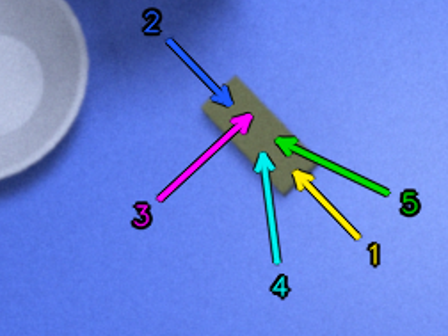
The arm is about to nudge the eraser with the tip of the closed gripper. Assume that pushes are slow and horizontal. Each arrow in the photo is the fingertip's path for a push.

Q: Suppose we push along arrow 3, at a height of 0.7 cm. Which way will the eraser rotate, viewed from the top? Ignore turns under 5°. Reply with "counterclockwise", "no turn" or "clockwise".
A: clockwise
